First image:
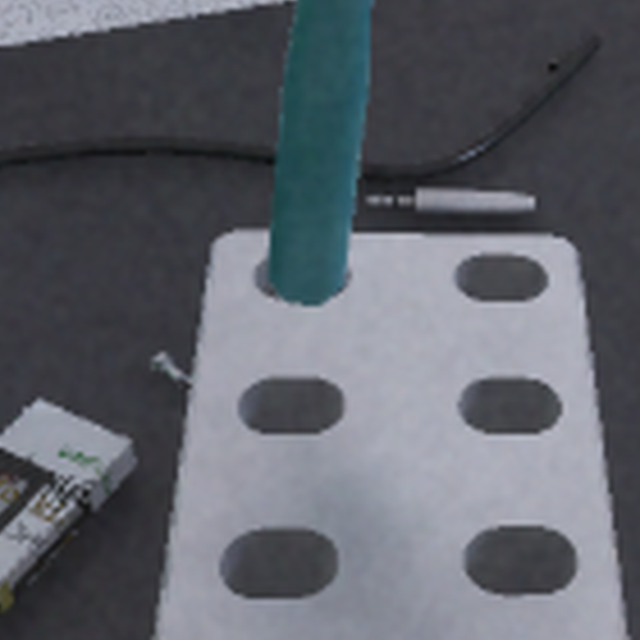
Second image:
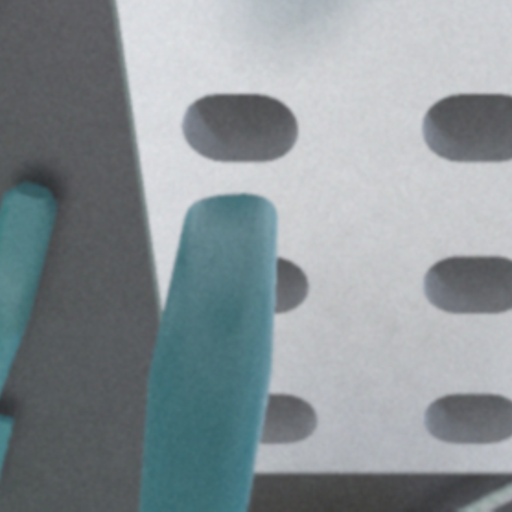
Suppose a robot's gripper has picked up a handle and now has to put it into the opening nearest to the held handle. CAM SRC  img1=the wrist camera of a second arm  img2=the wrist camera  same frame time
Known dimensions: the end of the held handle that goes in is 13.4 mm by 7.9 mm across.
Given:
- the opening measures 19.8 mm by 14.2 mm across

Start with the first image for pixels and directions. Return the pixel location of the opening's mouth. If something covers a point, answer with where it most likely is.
(292, 405)

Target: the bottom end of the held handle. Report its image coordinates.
(303, 298)

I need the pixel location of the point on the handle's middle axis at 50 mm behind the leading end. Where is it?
(332, 24)

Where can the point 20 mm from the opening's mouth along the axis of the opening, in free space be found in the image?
(286, 330)

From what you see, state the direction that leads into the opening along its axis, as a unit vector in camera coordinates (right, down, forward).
[-0.09, 0.69, 0.72]

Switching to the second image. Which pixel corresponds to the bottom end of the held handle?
(232, 208)

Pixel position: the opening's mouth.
(240, 128)

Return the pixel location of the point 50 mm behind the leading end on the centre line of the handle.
(204, 425)

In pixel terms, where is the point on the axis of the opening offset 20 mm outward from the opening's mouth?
(219, 205)

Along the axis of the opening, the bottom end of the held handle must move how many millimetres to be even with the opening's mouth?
24.7 mm

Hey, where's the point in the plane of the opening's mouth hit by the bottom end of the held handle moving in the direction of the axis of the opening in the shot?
(257, 112)

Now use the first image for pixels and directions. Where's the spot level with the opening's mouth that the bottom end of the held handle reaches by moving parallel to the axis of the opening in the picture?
(309, 392)

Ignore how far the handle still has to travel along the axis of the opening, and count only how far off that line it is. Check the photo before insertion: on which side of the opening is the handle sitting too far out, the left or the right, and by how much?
The right, 3.4 mm

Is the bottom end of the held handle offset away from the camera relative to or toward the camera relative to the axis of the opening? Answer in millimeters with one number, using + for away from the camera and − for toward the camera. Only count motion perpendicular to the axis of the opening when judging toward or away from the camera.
2.9

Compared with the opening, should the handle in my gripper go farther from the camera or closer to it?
It should go closer to the camera.

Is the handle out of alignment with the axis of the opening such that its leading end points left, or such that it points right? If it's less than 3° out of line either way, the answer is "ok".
Left

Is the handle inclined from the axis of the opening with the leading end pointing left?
Yes

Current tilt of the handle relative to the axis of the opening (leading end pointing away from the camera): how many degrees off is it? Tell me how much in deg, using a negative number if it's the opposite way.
-13

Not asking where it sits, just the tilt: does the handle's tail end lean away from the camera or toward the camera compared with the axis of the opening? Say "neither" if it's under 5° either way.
Away

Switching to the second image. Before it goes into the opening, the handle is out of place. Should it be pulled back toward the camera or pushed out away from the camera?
Pushed out

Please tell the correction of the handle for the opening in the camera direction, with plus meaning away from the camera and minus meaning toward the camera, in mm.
+4.0 mm
